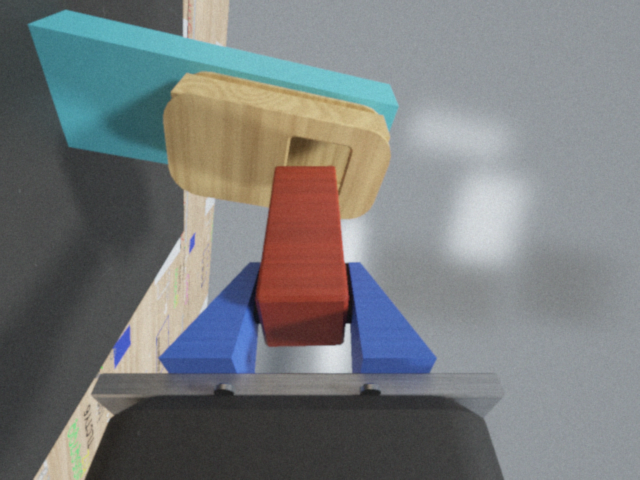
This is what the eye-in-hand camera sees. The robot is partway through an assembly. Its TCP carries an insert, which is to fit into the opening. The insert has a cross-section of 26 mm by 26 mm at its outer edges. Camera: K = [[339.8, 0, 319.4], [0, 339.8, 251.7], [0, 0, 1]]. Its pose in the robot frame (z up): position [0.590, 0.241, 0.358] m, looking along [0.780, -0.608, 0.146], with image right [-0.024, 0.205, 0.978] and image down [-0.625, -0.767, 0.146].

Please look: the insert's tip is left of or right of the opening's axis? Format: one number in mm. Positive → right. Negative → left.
-4.1
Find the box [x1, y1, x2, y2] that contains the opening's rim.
[282, 136, 351, 197]
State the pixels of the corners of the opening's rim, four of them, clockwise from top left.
(290, 136), (351, 148), (336, 197), (282, 188)
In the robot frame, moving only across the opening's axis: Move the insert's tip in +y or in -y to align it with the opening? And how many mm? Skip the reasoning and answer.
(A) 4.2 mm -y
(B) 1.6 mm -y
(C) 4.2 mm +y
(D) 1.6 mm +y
C
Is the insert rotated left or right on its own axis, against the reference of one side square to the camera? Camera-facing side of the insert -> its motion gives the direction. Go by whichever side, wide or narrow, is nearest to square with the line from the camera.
Left
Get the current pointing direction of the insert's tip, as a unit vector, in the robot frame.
[1.00, 0.10, -0.02]
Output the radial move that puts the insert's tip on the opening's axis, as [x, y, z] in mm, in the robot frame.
[-0.5, 4.2, 3.5]
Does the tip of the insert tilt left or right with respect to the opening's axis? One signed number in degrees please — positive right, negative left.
-1
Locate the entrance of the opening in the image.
(315, 169)
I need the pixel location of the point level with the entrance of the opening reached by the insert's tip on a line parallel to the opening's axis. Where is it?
(306, 175)
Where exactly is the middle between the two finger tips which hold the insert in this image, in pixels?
(305, 266)
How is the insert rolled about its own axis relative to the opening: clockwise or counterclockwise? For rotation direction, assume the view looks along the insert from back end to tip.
Counterclockwise
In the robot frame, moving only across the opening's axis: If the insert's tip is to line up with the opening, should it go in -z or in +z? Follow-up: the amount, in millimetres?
3.5 mm +z
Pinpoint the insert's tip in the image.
(305, 190)
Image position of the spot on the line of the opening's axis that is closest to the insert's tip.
(315, 183)
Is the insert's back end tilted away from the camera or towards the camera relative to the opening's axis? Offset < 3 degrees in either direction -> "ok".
ok
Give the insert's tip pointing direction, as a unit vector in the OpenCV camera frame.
[-0.02, -0.70, 0.71]
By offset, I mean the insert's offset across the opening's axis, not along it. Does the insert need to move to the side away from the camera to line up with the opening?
No
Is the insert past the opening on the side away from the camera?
Yes
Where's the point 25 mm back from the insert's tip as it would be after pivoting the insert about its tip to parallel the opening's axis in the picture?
(304, 226)
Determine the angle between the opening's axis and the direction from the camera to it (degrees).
31
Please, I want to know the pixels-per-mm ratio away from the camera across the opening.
1.9
